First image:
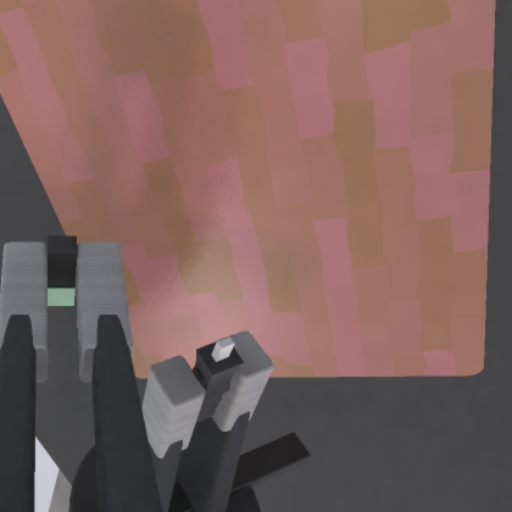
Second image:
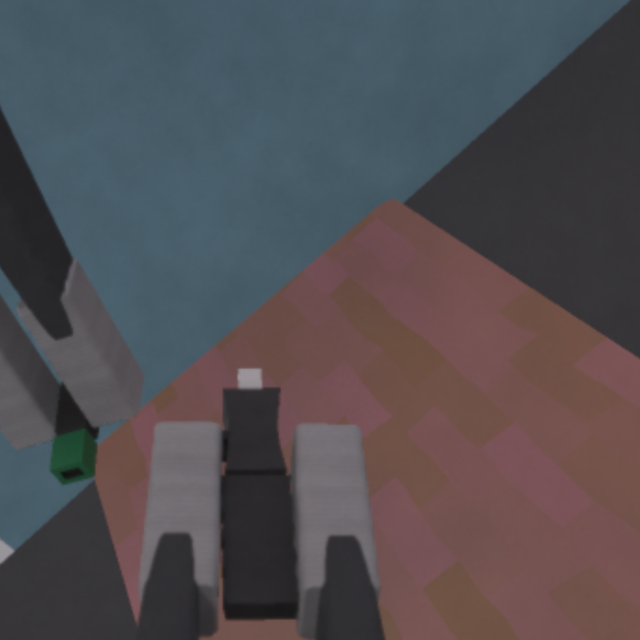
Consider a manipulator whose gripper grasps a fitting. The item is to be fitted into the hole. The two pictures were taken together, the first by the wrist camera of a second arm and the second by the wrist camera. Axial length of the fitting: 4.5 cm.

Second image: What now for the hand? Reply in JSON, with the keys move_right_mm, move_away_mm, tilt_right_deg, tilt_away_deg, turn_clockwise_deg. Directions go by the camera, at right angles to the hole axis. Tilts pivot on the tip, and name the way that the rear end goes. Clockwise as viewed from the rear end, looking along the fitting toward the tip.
{"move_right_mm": -31.0, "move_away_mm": 30.0, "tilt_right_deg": 0, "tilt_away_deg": 0, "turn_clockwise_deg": -22}
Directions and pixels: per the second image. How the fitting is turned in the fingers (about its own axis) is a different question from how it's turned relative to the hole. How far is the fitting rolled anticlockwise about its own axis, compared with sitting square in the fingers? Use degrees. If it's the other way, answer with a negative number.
-0.1
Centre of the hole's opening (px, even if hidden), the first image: (60, 297)
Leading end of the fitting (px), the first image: (225, 342)
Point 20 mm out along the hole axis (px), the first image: (59, 335)
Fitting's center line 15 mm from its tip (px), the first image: (213, 369)
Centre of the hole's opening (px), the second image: (72, 473)
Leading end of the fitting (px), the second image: (249, 372)
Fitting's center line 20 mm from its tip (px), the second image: (254, 466)
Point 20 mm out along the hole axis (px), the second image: (62, 564)
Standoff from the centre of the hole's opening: 0.1 mm
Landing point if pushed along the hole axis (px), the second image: (249, 372)
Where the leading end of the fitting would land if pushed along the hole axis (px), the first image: (226, 342)
